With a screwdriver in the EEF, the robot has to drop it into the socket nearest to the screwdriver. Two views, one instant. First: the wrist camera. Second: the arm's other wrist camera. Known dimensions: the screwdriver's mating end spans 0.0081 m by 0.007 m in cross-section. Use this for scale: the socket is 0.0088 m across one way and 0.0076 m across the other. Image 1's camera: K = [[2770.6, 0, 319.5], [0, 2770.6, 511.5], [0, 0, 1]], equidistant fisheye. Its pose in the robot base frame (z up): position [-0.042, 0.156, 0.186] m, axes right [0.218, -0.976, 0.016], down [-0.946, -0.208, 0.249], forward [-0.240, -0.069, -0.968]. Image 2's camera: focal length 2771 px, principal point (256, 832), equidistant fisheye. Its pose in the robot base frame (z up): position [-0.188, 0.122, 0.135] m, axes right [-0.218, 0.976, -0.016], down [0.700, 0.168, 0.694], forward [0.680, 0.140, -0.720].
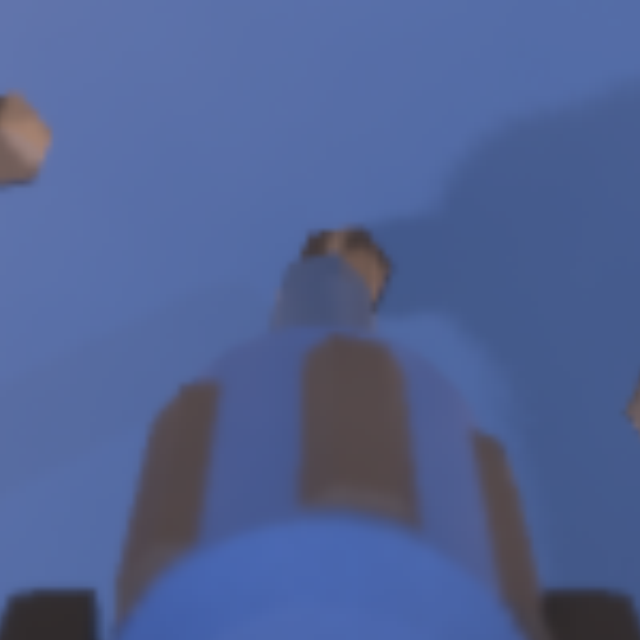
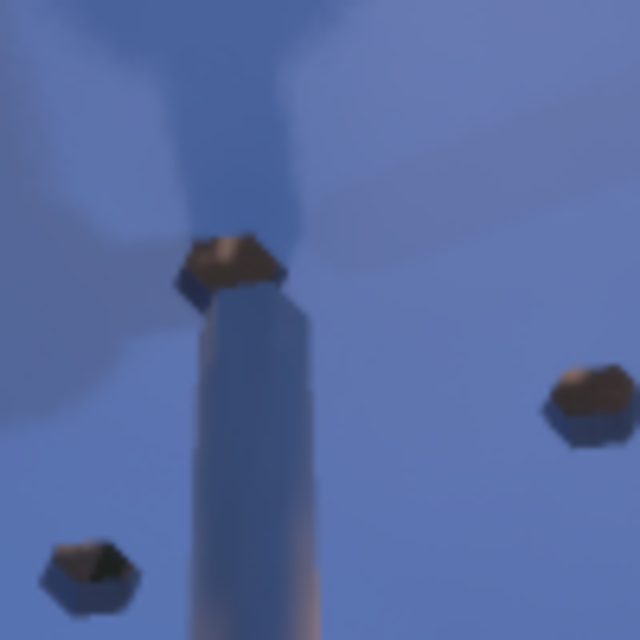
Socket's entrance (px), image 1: (342, 274)
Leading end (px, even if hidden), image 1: (322, 298)
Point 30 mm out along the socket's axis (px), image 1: (352, 343)
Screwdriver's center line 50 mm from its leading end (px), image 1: (321, 473)
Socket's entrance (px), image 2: (231, 279)
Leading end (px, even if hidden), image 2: (253, 323)
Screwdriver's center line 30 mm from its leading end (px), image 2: (254, 564)
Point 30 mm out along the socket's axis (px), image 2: (220, 524)
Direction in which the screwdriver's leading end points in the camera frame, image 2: [0.00, -0.66, 0.75]
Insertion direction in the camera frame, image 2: [0.02, -0.69, 0.72]
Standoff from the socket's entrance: 7.0 mm
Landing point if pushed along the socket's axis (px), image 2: (255, 271)
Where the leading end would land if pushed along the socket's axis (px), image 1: (320, 283)
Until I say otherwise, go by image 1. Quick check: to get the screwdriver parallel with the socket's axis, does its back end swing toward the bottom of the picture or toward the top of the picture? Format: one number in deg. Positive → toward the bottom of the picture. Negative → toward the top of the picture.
-2.7
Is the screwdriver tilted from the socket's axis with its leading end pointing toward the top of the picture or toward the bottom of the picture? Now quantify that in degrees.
Up, 2.7°
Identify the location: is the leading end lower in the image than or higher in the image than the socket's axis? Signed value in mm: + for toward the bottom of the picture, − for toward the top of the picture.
+0.7
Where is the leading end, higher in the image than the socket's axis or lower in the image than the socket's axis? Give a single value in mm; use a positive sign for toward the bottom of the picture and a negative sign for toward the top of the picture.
+0.7
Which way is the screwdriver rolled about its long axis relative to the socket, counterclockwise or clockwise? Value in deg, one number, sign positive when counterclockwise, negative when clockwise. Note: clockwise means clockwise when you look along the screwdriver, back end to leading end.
+3.5
